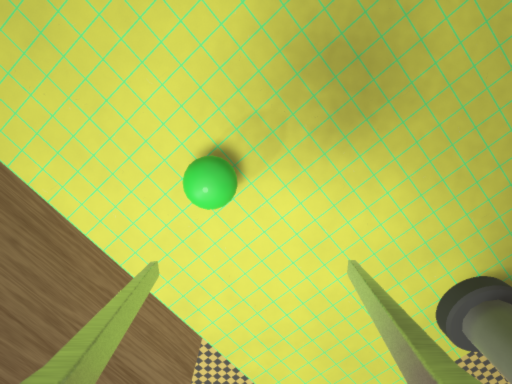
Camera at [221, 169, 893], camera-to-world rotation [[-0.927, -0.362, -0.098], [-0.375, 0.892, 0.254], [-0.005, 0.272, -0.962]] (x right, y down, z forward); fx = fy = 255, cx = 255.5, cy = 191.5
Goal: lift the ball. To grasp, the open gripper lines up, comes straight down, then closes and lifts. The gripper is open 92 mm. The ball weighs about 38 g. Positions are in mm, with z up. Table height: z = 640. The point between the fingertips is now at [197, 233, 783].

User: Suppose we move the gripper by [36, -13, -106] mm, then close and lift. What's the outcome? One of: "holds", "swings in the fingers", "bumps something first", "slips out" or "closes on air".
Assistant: slips out
